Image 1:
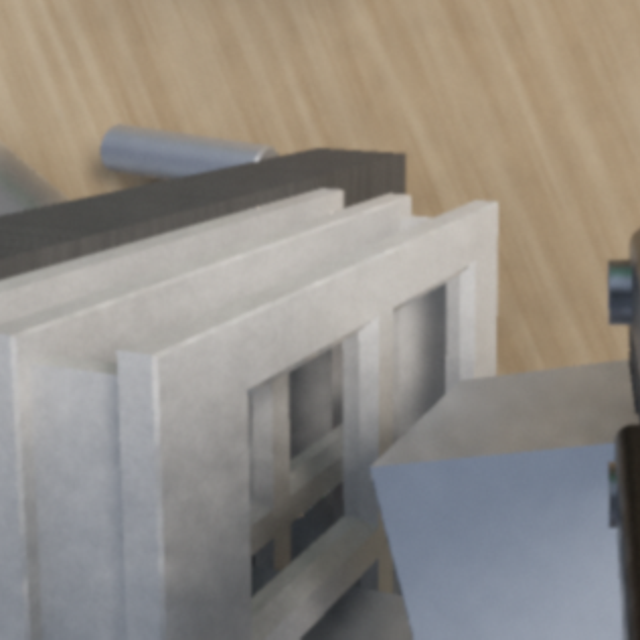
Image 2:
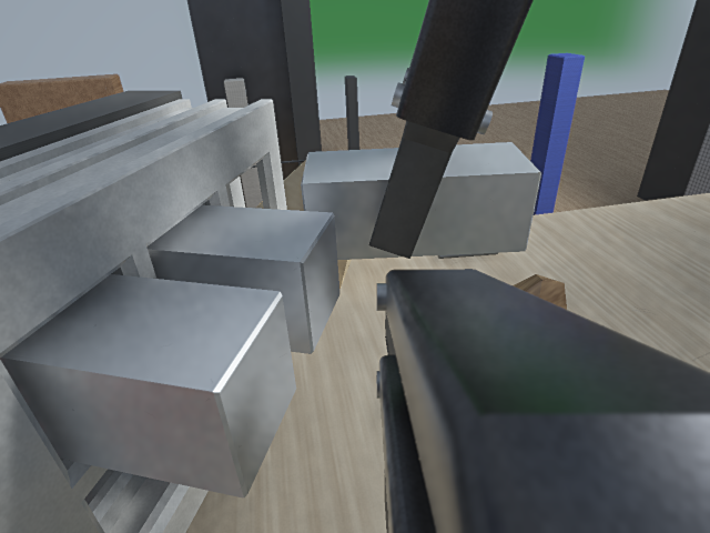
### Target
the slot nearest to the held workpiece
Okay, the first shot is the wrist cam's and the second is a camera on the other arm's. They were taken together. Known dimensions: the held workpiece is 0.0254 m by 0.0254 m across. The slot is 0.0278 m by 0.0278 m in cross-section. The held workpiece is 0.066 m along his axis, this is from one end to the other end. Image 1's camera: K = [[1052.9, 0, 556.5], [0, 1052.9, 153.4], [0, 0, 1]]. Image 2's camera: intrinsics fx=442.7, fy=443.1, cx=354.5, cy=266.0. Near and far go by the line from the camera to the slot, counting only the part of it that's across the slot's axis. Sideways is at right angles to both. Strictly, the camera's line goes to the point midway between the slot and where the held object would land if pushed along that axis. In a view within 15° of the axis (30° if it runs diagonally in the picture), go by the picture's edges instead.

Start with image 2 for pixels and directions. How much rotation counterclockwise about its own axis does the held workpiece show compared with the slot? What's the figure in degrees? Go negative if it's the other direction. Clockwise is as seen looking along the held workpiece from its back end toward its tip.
3
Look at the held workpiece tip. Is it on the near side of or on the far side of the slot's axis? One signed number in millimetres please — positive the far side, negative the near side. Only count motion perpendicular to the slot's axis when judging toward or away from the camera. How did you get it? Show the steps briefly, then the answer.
Image 2: tip at x=308, y=205, slot at x=257, y=213
Image 1: tip at x=440, y=519, slot at x=321, y=467
Let g be the gap along the axis, d the offset away from image 2's camera, and s the offset downward in image 2
s ≈ -3.4 mm
In image 2 it looks 15.5 mm out along the axis: 0.9 g + 0.43 d + 0.01 s = 15.5
In image 1 it looks 3.6 mm across the axis (down is positive): -1.0 d - 0.04 s = 3.6
Solving: g = 18.9 mm, d = -3.5 mm
Answer: -3.5
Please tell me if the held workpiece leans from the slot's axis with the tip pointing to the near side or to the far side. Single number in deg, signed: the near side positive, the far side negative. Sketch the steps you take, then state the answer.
If it were straight, the held workpiece would be seen about 71° from end-on
It's seen about 84° from end-on
Its back end leans 84 - 71 = 13° to the far side, so its tip points to the near side
Answer: 13
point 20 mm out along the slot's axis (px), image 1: x=464, y=491
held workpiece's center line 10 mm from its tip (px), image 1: x=516, y=513
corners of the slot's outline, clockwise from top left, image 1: x=257, y=400, x=371, y=333, x=372, y=521, x=261, y=625
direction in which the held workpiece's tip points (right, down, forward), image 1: [-0.93, 0.18, 0.33]
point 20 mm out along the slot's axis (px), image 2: x=314, y=216
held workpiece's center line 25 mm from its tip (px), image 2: x=388, y=201
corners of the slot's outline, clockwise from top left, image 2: x=230, y=188, x=267, y=159, x=278, y=232, x=246, y=270
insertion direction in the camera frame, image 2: [-0.97, -0.08, 0.22]
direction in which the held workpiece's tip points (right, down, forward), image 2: [-1.00, 0.05, 0.01]
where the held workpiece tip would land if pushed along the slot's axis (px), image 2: x=253, y=202
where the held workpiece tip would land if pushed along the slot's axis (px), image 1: x=302, y=495
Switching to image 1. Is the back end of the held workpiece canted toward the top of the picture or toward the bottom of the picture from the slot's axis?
up
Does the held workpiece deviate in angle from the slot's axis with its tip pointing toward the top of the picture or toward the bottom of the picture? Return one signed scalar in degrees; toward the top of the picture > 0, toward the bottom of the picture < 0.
-12
